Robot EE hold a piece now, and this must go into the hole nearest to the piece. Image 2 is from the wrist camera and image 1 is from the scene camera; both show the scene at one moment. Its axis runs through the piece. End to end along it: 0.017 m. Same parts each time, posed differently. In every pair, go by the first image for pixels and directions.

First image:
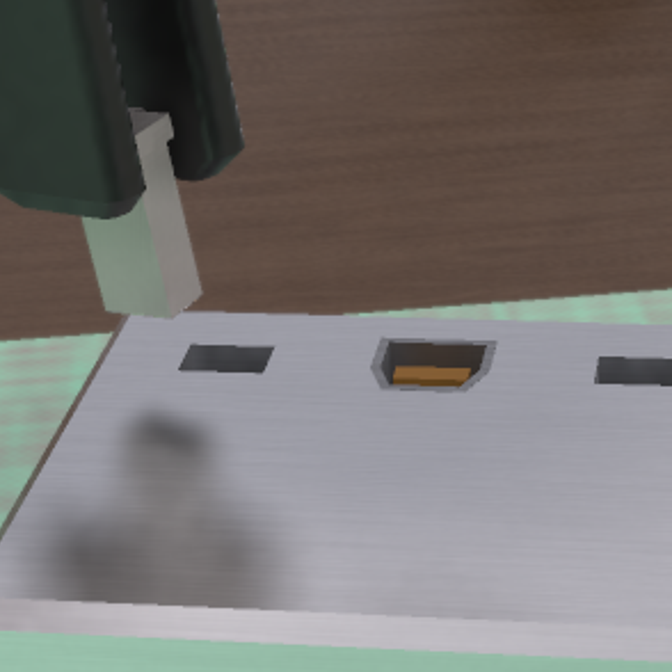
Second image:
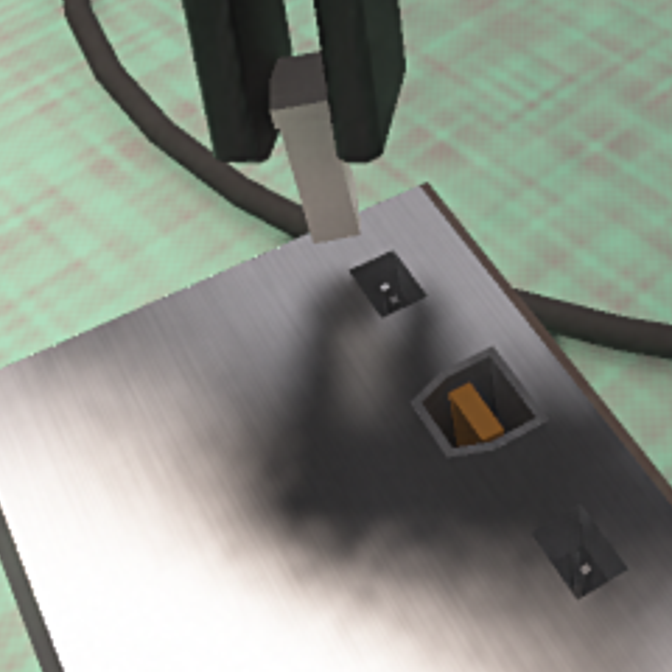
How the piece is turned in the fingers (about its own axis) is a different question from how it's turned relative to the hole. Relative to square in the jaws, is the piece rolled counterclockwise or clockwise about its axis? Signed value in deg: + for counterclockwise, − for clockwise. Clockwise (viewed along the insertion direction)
12
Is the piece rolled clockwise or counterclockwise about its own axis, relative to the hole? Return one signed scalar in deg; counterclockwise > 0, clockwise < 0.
-22
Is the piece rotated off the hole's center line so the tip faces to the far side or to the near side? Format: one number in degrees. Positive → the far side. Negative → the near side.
-1
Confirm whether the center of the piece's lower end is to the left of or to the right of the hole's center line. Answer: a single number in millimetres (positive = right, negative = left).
-6
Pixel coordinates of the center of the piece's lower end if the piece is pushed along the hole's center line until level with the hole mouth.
(161, 368)

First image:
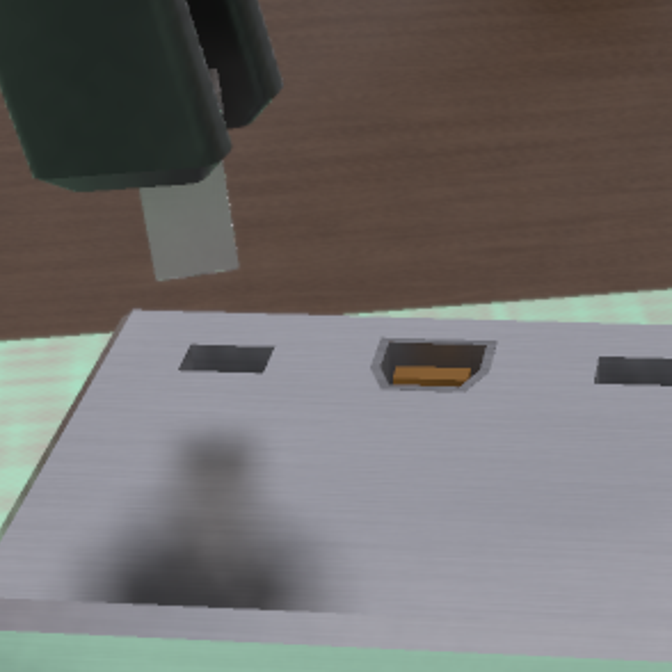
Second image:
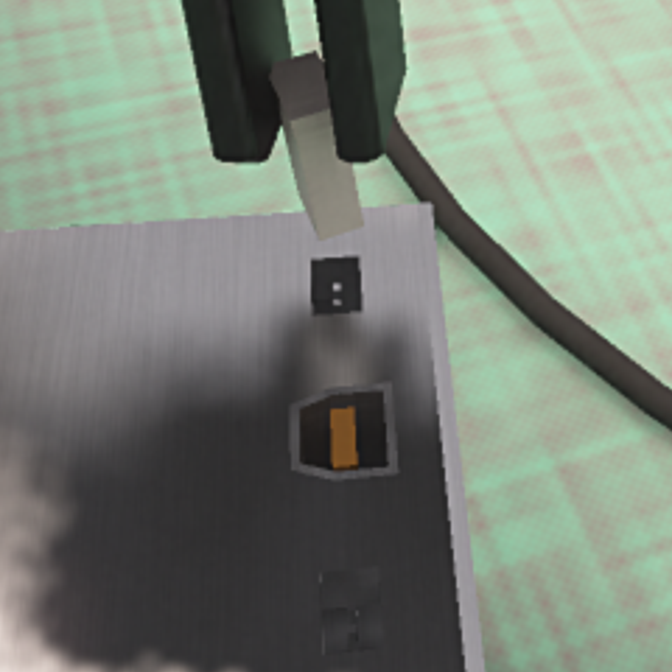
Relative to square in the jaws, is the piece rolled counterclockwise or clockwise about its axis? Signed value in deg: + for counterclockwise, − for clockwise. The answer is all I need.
27
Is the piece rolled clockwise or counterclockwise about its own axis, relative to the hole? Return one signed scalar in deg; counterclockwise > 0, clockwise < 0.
16
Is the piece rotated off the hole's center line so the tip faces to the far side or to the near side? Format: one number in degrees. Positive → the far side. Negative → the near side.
5
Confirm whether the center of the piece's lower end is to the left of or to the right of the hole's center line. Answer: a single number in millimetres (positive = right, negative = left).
-2
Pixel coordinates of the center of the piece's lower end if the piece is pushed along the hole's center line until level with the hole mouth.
(206, 357)

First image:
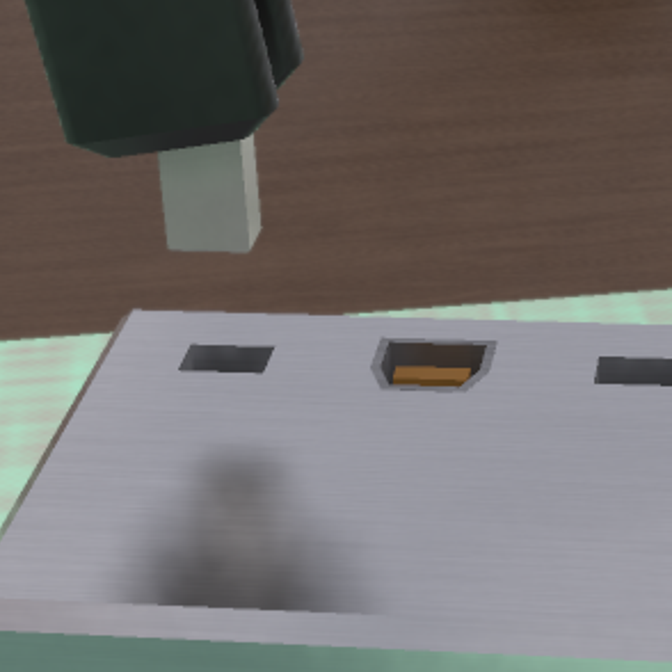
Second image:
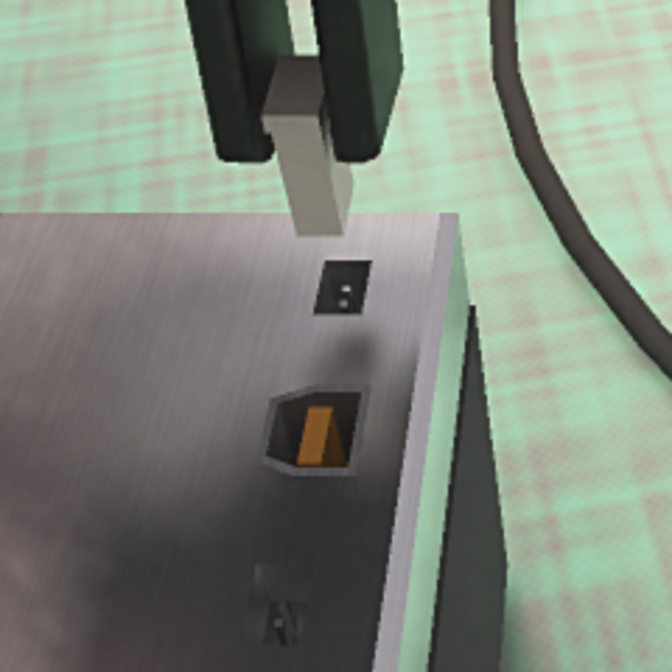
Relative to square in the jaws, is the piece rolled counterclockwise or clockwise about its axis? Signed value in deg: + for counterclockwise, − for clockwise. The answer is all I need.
0
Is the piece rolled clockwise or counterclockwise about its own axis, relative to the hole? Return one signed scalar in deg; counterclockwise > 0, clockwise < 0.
0
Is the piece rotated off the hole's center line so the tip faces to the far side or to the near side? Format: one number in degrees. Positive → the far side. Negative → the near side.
0
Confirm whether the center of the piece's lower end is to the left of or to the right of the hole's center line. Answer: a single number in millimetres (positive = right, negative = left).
0
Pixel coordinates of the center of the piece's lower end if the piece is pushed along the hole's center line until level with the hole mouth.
(226, 358)

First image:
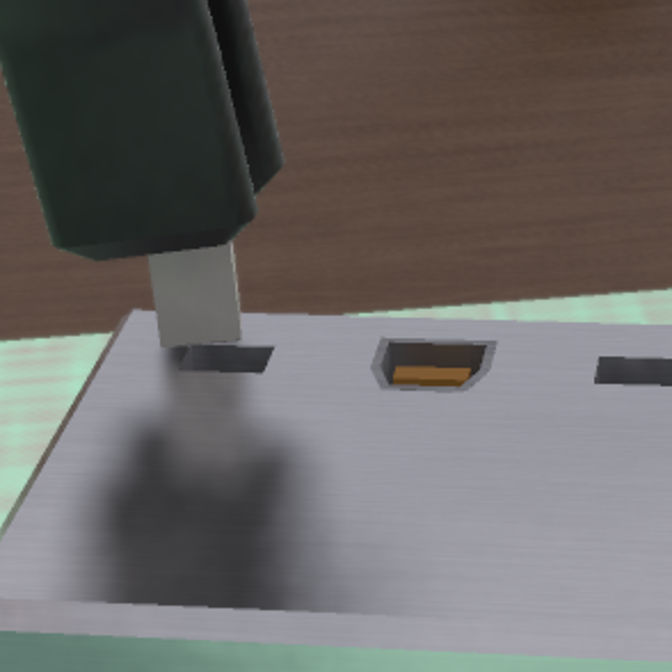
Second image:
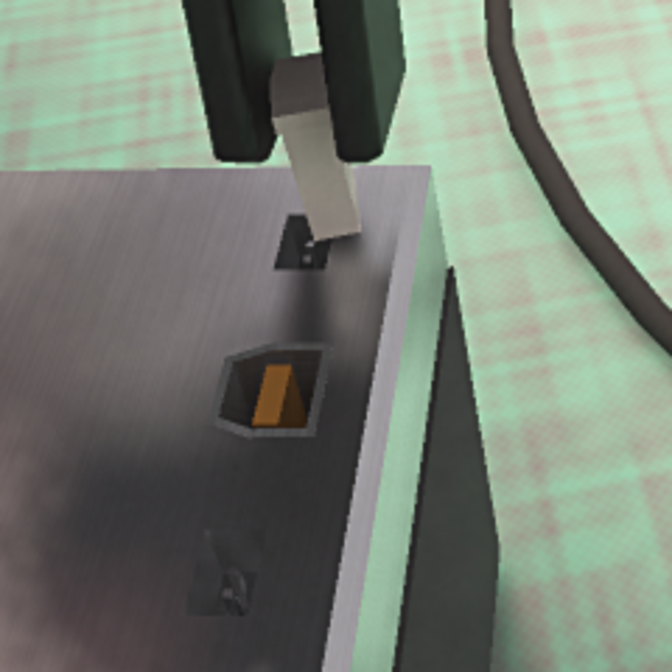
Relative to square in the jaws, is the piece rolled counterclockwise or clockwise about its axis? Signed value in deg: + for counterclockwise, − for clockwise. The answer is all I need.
13
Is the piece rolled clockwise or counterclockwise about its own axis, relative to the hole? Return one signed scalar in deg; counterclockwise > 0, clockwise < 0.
13
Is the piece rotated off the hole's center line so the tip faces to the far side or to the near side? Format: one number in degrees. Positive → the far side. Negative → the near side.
2
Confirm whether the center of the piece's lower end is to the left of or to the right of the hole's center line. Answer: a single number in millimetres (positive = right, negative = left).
-2
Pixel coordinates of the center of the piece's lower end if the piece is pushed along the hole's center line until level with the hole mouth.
(202, 343)

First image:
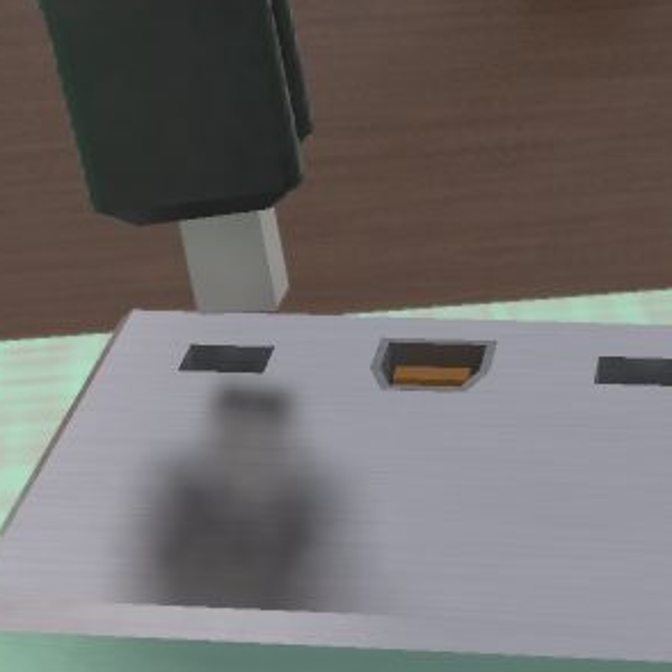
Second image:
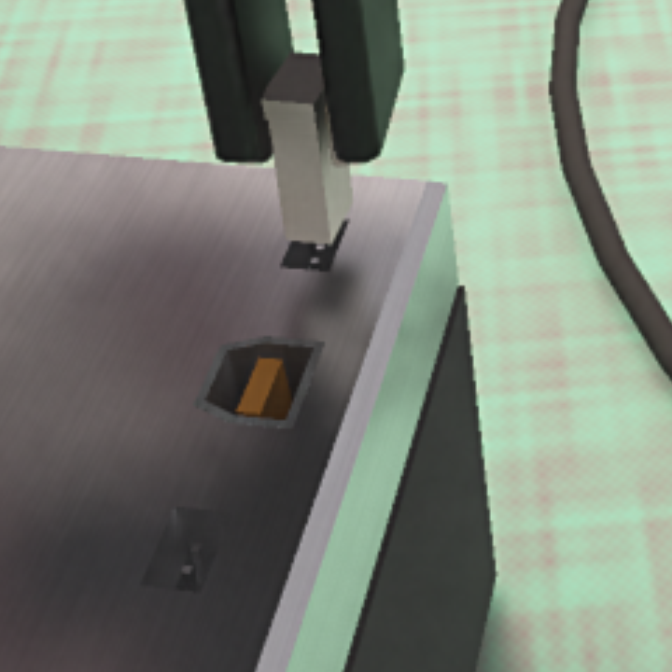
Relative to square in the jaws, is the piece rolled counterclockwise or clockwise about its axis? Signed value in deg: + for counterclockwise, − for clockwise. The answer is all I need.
-8
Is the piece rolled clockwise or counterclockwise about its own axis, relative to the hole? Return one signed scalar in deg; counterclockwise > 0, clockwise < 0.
-1
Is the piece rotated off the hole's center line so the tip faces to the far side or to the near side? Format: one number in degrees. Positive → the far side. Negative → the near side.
-2
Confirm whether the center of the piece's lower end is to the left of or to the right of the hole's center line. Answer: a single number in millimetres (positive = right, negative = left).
2
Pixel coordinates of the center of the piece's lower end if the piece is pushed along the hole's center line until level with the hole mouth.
(248, 350)

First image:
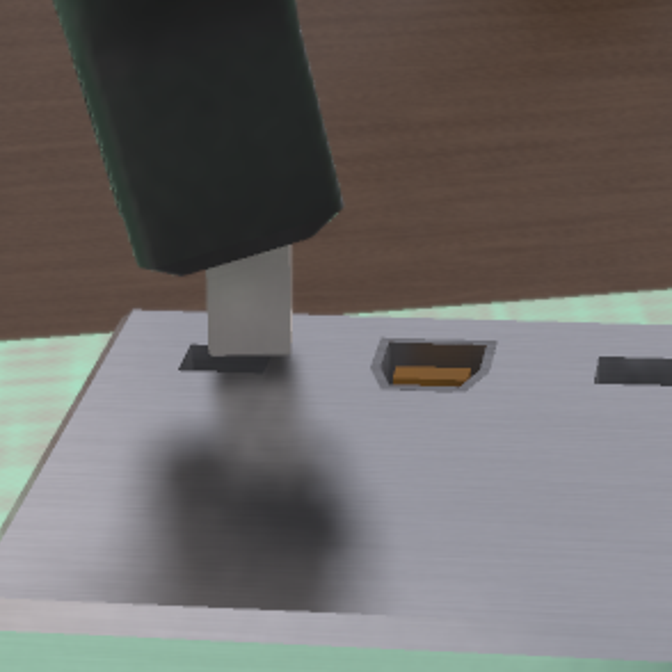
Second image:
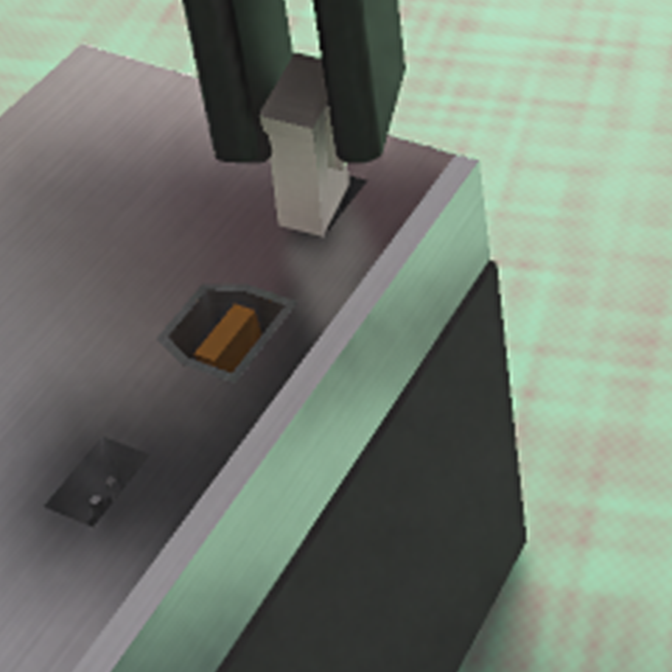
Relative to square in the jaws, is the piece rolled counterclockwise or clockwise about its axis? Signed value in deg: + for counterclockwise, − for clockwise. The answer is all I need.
-13
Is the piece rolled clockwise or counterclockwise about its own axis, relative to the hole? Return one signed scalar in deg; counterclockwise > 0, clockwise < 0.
10
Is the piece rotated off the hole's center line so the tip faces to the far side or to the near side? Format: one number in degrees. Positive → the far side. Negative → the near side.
-7
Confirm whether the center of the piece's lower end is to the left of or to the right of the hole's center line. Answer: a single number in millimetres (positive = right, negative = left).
2
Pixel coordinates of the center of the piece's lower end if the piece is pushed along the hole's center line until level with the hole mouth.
(252, 358)
